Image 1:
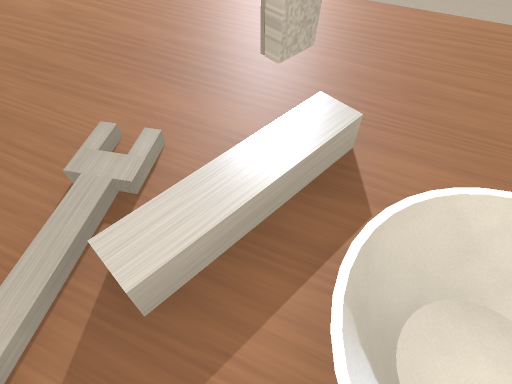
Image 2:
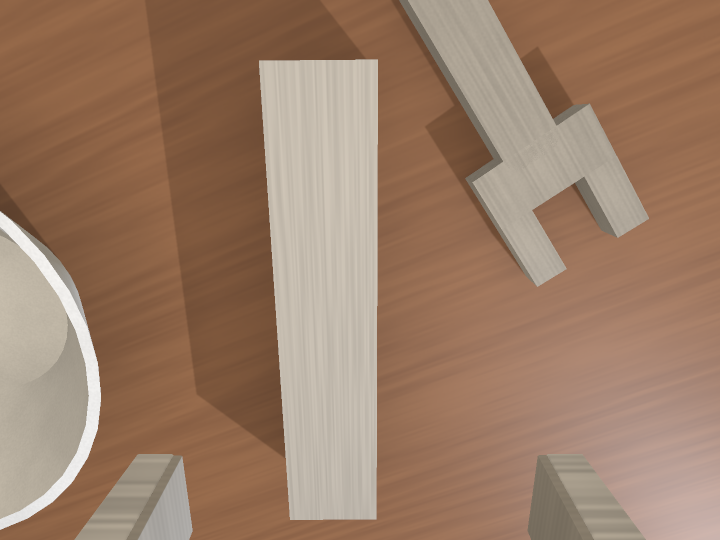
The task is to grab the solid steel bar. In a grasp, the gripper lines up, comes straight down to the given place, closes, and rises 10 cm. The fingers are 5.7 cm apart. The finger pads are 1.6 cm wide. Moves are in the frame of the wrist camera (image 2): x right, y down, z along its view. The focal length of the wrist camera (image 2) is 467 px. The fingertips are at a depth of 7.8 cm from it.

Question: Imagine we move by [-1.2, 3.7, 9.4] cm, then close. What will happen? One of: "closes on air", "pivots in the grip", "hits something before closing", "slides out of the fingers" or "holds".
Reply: pivots in the grip

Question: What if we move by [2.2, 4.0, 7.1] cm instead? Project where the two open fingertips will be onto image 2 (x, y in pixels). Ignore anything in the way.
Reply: [340, 511] and [519, 511]

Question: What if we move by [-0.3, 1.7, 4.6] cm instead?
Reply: [238, 473] and [455, 473]
